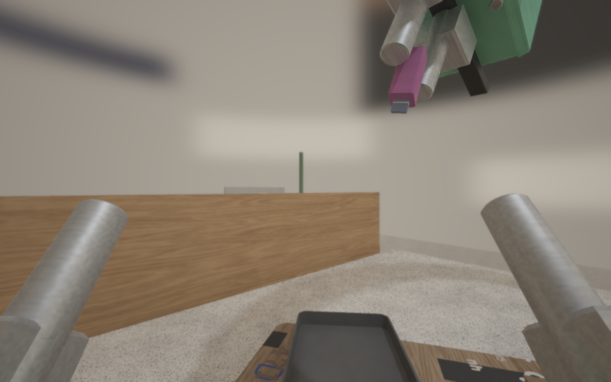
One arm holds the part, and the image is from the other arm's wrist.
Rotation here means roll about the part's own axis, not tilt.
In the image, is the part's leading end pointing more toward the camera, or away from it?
Toward
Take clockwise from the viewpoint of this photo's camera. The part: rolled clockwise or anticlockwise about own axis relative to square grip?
Clockwise
